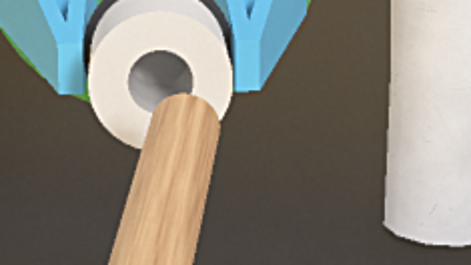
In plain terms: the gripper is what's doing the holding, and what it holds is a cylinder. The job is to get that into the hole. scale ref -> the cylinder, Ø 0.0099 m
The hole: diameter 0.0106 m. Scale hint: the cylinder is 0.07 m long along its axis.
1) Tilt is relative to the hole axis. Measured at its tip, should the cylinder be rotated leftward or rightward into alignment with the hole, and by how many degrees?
Leftward, 9°
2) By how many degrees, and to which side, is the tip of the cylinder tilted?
9° to the right
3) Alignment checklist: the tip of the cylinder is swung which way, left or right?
right
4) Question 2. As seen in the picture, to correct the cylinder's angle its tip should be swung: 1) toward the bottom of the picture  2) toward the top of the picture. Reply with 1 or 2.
1
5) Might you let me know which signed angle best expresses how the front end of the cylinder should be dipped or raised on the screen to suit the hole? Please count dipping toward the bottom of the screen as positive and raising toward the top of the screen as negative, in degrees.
+12°
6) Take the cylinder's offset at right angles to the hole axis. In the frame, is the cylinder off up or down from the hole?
up
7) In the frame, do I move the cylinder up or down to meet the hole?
down
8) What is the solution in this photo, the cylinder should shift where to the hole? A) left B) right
A
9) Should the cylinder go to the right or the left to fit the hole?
It should go to the left.
